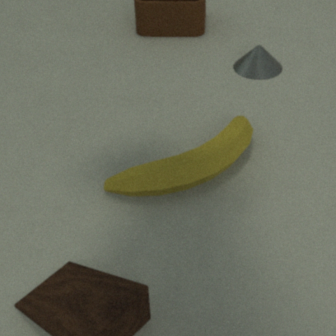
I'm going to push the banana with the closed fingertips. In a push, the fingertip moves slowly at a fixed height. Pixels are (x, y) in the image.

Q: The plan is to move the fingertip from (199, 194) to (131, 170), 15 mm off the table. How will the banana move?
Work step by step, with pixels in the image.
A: In the image, it goes mostly left.
The center of mass is at (198, 159).
The push's line passes below the center of mass.
Pushing left, below the center of mass, turns it clockwise.
Answer: It slides, and turns clockwise by about 25° (seen from above).
